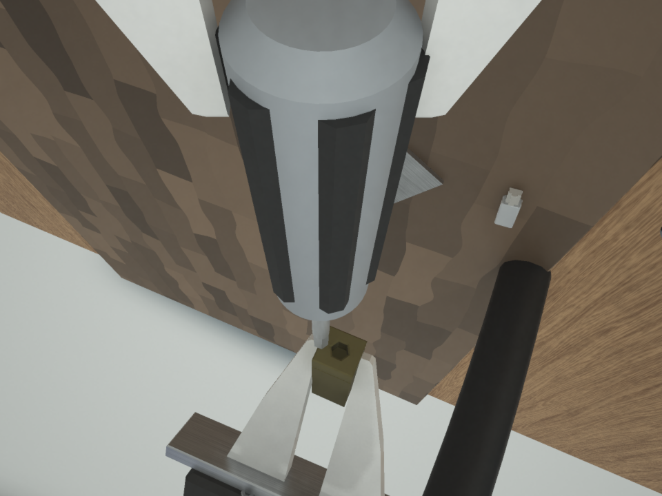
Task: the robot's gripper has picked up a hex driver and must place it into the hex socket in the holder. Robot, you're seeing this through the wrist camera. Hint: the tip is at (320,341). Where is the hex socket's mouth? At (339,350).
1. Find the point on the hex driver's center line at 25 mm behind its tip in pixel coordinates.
(320,312)

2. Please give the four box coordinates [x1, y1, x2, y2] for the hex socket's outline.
[331, 341, 348, 359]

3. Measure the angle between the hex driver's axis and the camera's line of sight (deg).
16

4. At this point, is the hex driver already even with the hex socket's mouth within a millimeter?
yes

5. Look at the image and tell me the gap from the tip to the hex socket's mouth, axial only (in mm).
0.2

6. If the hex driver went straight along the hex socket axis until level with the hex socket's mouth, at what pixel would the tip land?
(320,341)

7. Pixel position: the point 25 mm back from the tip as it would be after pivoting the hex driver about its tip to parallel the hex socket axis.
(322,308)

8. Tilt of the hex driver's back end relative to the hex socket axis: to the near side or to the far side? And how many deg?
2° to the near side

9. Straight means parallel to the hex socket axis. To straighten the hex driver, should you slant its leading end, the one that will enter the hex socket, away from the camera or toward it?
toward

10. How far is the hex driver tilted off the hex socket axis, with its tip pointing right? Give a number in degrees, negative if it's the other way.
1

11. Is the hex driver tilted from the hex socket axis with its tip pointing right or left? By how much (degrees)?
1° right

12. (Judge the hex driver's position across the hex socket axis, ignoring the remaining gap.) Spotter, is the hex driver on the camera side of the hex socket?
No

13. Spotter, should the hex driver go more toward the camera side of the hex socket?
Yes

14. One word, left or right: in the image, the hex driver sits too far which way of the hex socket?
left

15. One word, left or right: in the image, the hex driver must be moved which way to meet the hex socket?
right

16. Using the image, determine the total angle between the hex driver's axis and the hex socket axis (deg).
2
